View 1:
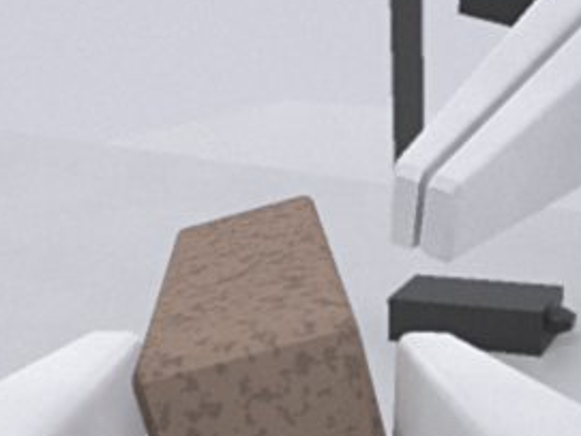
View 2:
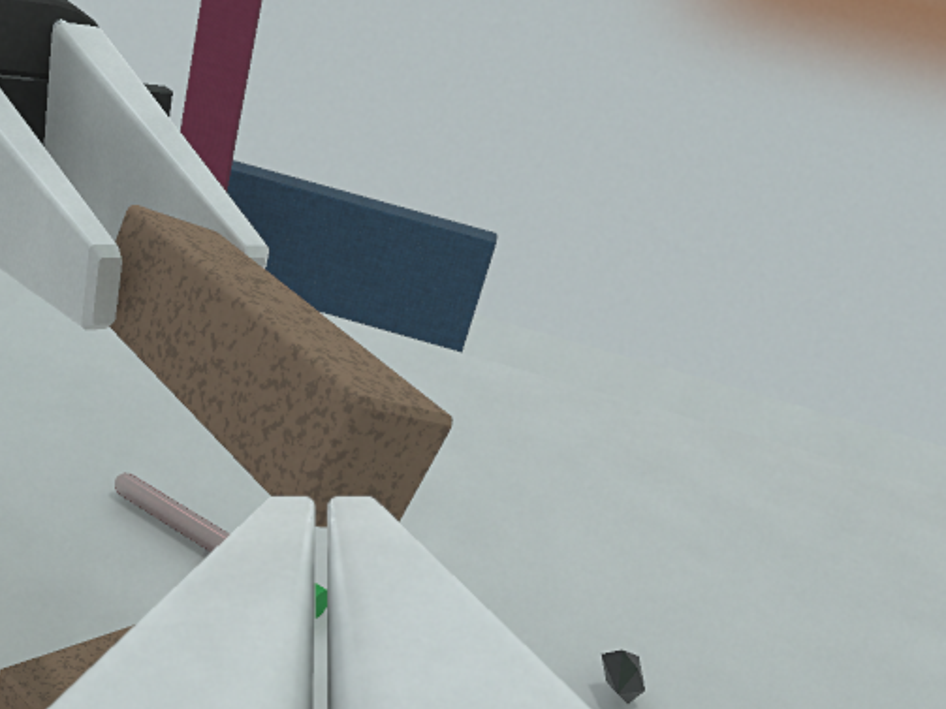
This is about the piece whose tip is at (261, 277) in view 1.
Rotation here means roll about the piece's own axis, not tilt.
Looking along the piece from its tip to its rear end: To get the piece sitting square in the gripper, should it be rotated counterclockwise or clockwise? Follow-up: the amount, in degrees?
15° counterclockwise
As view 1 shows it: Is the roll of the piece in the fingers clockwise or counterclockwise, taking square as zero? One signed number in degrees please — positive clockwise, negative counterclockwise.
-15
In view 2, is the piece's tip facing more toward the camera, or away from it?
Toward
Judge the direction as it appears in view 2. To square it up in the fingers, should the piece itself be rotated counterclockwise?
Yes
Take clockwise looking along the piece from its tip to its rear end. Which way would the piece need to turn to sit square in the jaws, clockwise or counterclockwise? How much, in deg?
15° counterclockwise
